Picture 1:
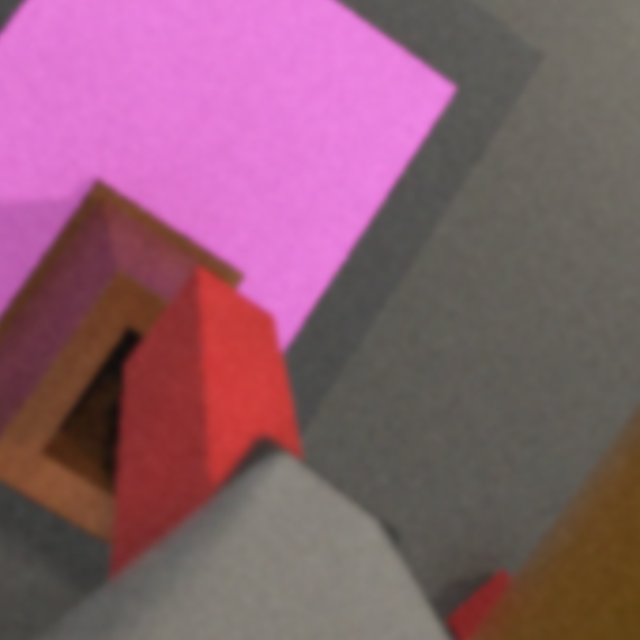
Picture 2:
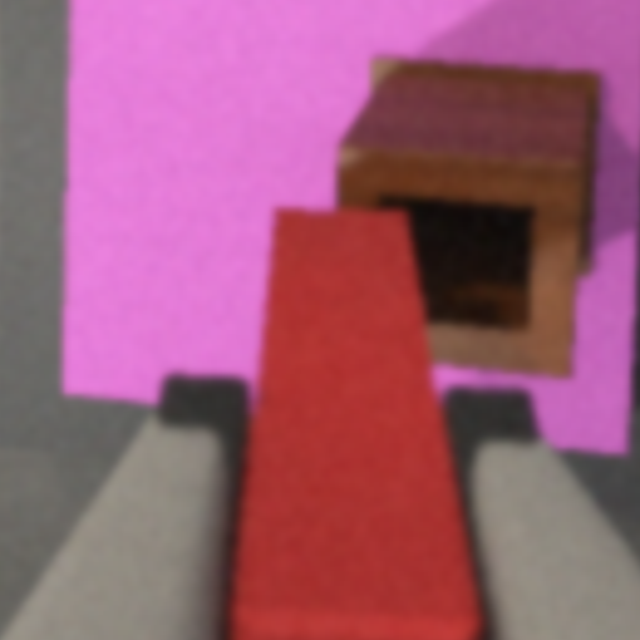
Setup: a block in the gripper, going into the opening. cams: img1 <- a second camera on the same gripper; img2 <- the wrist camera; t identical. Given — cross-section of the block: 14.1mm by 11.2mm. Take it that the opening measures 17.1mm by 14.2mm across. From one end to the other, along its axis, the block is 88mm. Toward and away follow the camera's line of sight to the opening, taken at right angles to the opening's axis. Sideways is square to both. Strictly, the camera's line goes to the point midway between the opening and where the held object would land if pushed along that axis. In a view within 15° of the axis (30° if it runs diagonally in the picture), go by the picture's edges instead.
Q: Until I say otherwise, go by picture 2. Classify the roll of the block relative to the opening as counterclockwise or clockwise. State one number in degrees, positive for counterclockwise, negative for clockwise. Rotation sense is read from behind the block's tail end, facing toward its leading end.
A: 0
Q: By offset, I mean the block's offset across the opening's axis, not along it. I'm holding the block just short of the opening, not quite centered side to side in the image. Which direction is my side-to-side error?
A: Leftward.
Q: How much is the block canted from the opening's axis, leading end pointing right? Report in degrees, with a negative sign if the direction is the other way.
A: -9
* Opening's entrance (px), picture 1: (134, 419)
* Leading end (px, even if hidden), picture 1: (200, 335)
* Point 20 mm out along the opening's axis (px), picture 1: (147, 487)
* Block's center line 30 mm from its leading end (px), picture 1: (208, 469)
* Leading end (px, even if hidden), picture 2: (337, 257)
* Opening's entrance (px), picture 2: (453, 262)
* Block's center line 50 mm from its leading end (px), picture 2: (343, 445)
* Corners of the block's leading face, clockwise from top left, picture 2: (282, 213), (395, 217), (391, 301), (279, 296)
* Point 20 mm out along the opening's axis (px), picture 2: (437, 322)
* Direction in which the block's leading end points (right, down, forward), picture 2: [0.04, -0.09, 1.00]
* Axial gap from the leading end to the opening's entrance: 2.8 mm
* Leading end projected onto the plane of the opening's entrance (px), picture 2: (340, 250)
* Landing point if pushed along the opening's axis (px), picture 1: (197, 329)
